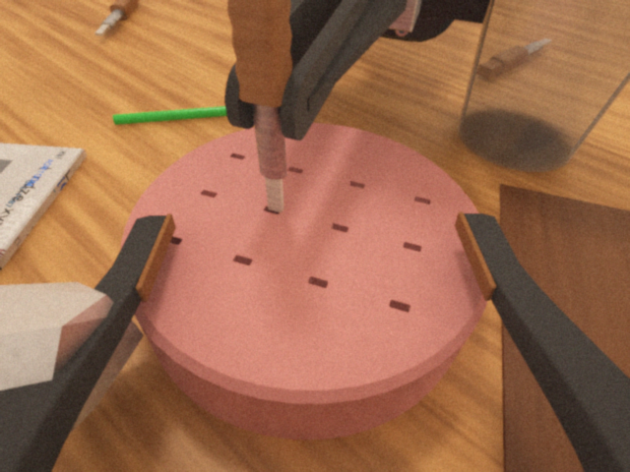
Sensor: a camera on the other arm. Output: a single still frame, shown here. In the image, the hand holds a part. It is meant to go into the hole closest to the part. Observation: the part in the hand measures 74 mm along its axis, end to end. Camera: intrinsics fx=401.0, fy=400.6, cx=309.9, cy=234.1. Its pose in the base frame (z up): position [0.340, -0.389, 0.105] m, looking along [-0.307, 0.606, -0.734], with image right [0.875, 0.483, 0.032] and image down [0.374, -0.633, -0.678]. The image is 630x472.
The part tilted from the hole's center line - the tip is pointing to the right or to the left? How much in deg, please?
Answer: 2° right
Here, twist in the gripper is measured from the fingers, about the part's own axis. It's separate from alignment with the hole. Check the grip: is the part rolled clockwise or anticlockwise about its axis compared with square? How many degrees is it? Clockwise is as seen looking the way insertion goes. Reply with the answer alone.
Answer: 0°
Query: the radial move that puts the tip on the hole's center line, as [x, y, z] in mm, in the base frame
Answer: [-0.8, -0.8, 0.0]
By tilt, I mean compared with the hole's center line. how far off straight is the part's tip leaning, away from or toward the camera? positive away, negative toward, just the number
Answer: +4°
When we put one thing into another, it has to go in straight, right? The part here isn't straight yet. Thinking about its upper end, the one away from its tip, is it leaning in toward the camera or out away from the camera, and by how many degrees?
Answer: In toward the camera, 4 degrees.
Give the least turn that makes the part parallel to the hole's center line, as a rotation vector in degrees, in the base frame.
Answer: [-4, -1, 0]
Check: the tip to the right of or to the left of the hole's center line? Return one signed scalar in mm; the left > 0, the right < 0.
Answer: -1.2
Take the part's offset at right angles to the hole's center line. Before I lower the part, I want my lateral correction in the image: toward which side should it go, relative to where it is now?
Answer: The left.
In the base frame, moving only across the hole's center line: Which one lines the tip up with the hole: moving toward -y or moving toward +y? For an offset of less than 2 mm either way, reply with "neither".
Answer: neither
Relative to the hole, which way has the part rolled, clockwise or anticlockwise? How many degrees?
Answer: 0°
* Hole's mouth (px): (272, 210)
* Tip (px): (276, 208)
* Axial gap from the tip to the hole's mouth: 0.2 mm
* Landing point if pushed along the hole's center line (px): (276, 209)
